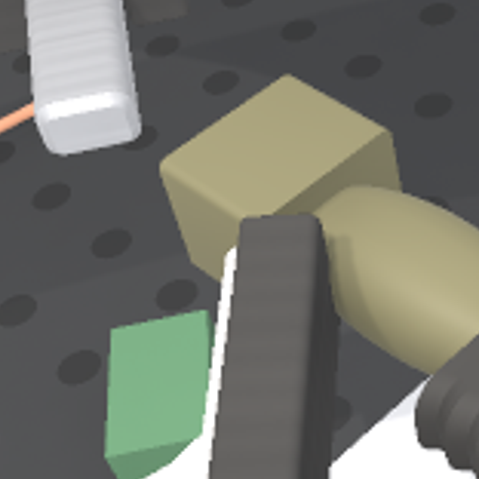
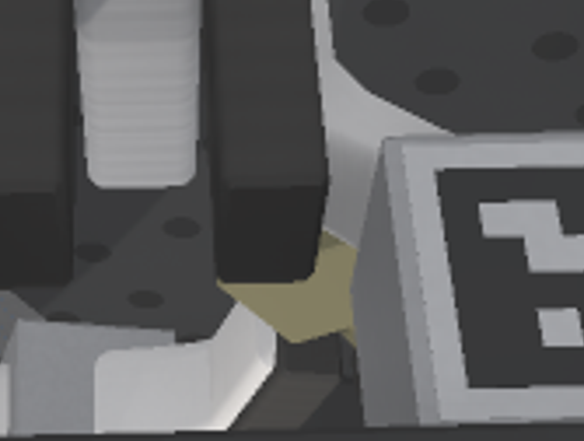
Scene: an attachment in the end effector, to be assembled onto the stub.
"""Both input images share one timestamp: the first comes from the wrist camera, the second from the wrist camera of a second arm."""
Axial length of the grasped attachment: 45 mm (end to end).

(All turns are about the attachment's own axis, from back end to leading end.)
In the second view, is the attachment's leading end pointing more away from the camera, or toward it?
toward
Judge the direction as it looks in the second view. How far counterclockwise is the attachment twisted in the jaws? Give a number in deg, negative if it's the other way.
-3
